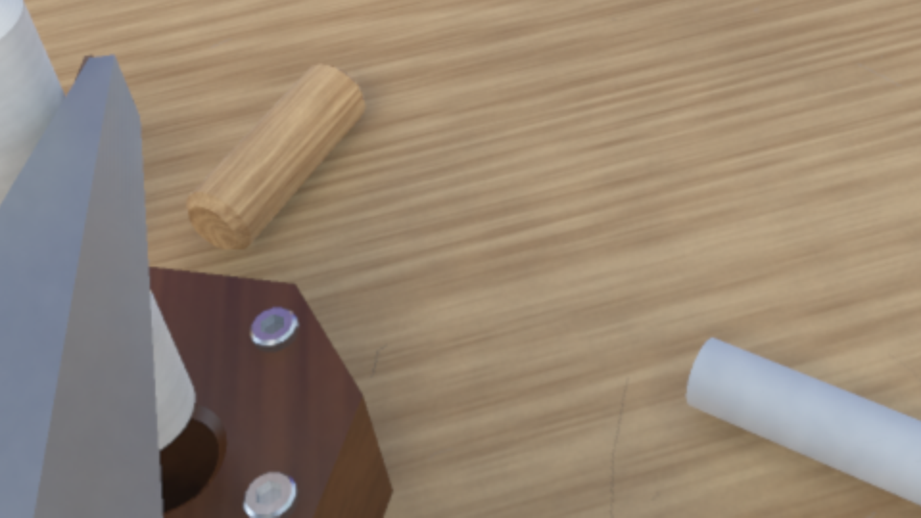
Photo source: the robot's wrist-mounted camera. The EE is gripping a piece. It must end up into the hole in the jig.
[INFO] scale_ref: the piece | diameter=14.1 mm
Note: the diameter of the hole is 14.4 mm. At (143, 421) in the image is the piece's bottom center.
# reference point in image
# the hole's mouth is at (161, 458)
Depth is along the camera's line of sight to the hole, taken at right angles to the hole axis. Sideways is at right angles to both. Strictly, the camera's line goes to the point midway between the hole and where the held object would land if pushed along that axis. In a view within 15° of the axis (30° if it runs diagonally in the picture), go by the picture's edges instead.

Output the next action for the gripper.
It's lined up and straight, so guide it straight in.
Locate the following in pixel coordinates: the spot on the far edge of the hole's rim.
(142, 420)
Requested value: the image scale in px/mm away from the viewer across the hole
6.0
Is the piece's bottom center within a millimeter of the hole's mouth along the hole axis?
No
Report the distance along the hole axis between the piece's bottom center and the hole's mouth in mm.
7.9 mm
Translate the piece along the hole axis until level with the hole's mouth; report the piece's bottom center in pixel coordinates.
(160, 458)
